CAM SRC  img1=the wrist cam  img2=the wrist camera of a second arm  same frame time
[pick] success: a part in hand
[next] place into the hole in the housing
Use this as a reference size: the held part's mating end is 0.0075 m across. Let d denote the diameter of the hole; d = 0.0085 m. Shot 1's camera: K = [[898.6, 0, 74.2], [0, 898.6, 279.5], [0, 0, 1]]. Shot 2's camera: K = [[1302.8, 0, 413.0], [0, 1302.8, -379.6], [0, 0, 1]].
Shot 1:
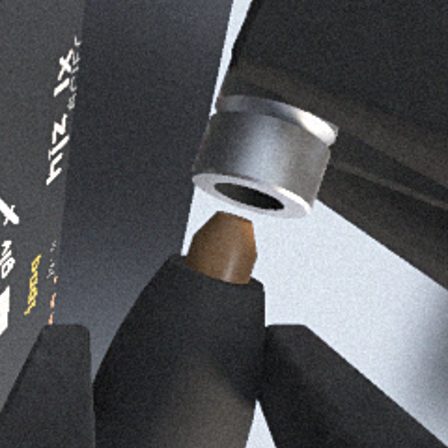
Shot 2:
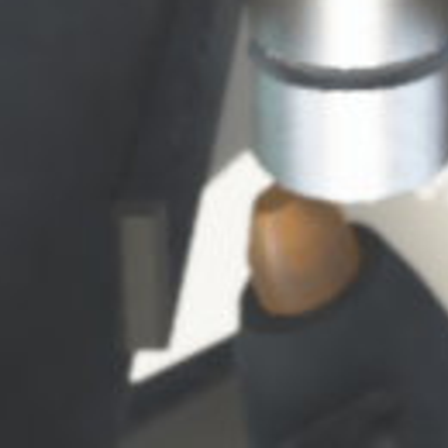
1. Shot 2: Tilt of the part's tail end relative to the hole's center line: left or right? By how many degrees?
19.6° right
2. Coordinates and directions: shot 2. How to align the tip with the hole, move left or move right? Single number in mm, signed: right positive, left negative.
5.5
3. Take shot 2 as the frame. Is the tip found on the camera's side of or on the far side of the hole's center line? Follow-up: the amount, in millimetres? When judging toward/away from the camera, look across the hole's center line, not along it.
0.8 mm to the far side
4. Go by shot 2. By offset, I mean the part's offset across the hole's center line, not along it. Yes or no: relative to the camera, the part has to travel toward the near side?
Yes
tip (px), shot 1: (234, 216)
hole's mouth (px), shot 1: (248, 196)
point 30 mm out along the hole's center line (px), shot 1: (164, 444)
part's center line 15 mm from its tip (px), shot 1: (192, 341)
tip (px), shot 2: (276, 195)
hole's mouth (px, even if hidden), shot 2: (356, 143)
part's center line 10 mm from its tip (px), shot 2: (327, 317)
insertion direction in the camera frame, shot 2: [-0.01, -0.99, -0.14]
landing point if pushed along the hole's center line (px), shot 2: (275, 141)
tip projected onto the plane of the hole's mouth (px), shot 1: (246, 183)
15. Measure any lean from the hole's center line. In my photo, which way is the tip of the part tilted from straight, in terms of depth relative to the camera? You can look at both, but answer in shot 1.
Toward the camera
